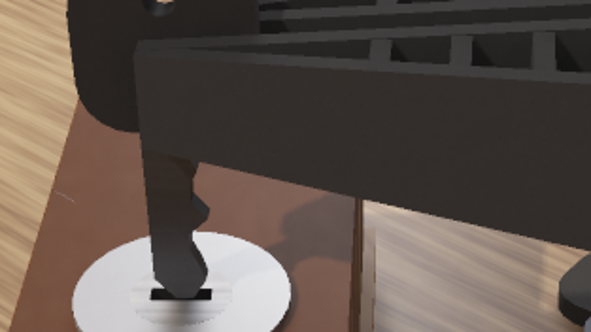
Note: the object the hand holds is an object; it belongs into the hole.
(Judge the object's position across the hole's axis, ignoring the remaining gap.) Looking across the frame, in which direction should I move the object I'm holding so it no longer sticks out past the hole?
To the left.

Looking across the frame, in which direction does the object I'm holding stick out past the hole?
To the right.

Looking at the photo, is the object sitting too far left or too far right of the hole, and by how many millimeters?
Too far right, 1 mm
